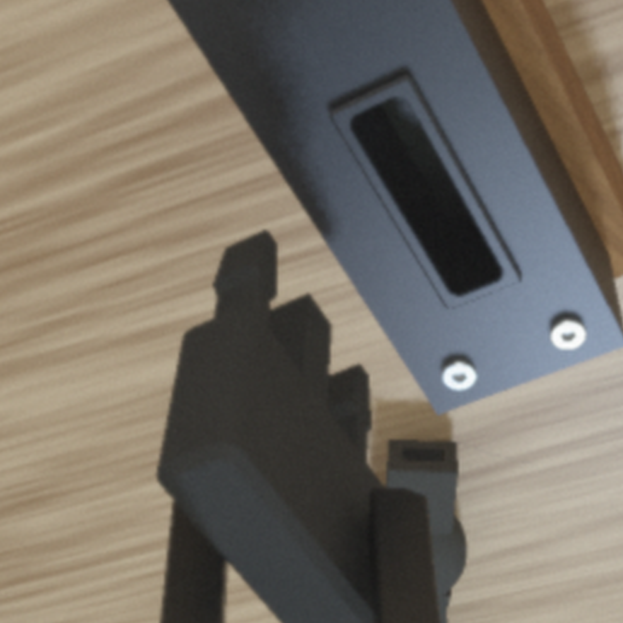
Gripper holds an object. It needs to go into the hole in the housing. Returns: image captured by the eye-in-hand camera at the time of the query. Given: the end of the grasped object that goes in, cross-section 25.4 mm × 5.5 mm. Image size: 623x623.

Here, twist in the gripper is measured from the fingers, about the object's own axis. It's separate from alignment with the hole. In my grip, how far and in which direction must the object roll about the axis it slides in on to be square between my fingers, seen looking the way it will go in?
30.7° clockwise

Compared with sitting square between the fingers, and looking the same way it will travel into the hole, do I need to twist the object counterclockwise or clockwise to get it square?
clockwise

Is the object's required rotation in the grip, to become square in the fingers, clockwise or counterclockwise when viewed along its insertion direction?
Clockwise

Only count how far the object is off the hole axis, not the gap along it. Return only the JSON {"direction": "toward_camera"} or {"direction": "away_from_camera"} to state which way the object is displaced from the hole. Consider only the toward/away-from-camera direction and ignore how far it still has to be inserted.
{"direction": "away_from_camera"}

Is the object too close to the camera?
No.

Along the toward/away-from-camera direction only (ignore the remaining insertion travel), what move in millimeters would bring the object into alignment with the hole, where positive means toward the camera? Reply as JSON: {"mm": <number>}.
{"mm": 8}

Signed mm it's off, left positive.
14 mm
